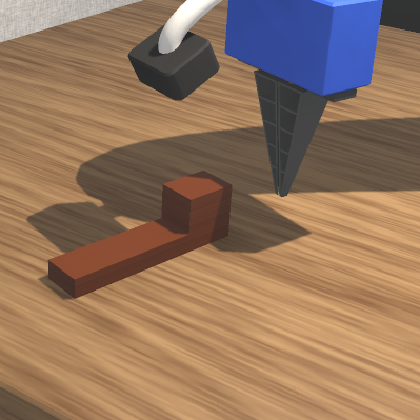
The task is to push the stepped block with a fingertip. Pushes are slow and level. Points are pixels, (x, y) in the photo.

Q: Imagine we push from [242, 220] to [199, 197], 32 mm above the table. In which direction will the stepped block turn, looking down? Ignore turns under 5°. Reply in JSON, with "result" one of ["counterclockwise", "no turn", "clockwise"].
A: {"result": "counterclockwise"}

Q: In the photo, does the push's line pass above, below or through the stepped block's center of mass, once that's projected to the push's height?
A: Above it

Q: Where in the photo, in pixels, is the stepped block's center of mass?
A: [162, 230]
